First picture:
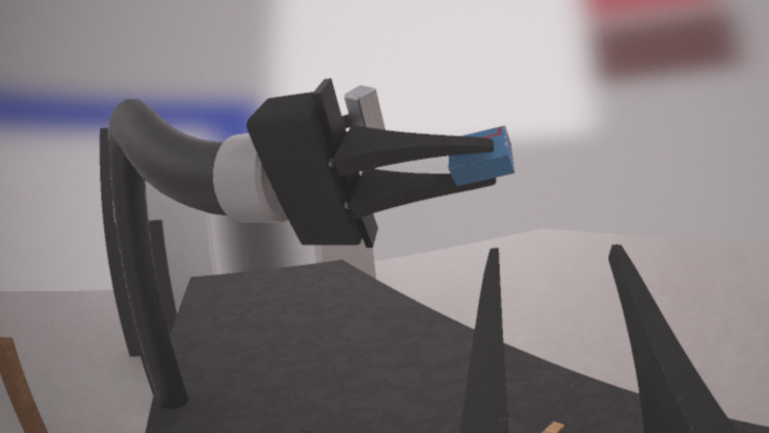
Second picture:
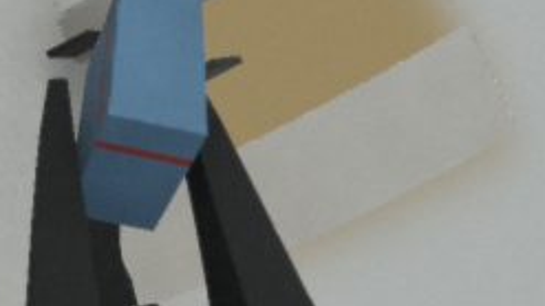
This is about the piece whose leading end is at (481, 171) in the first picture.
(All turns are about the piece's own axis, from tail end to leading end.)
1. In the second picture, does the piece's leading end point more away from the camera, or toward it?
away
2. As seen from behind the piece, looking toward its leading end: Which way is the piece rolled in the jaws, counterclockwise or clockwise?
clockwise
